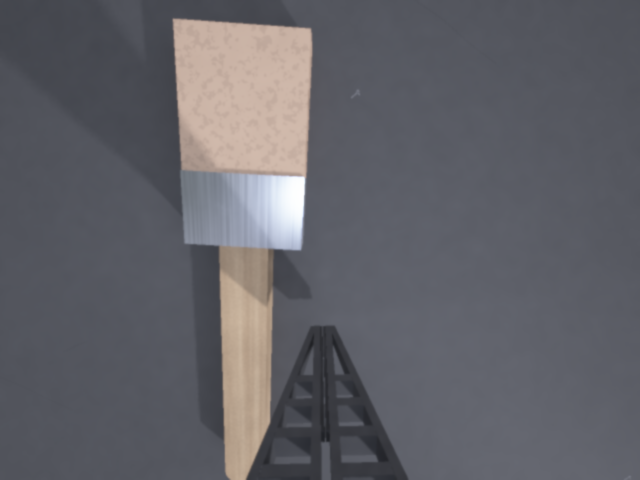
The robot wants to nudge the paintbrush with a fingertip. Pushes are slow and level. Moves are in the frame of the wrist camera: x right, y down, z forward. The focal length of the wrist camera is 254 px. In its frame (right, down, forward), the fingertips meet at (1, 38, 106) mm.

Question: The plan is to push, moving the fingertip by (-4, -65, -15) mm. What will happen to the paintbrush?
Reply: It slides along with almost no turn.
